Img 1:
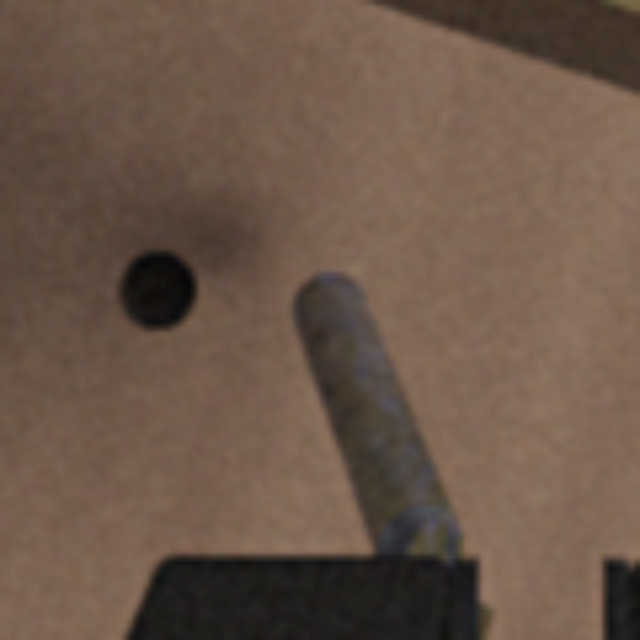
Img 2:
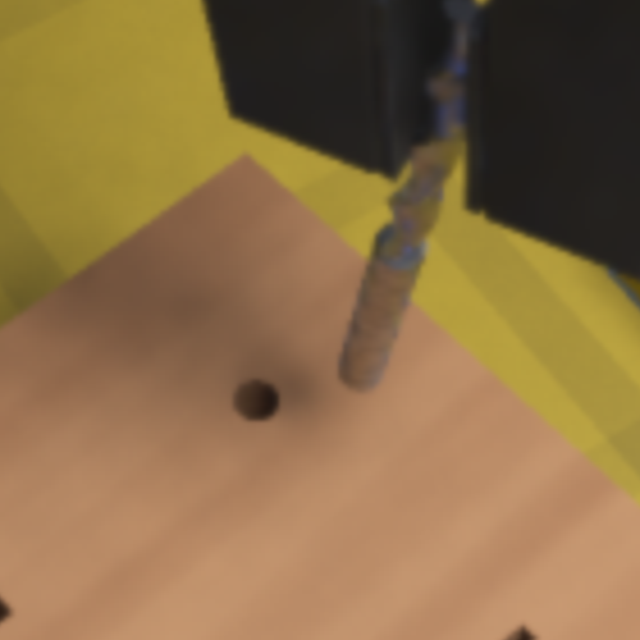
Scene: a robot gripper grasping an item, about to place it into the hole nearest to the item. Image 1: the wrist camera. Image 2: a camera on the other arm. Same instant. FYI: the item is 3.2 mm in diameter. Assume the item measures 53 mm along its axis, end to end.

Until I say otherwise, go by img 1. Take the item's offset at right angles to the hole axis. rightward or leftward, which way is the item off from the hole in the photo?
rightward

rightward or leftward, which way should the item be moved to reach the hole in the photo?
leftward

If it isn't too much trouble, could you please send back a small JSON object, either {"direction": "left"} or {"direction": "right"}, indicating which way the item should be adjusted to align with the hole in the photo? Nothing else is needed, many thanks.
{"direction": "left"}

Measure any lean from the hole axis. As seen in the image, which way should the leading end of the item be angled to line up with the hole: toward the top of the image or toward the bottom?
bottom

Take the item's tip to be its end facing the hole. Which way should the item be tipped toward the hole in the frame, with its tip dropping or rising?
dropping

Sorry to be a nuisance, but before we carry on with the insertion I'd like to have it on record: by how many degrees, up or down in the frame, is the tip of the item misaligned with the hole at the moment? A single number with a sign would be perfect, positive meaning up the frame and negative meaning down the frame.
+10°

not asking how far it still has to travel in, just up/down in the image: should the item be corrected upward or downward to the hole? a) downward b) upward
a

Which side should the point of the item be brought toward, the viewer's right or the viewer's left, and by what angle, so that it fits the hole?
The viewer's right, 7°
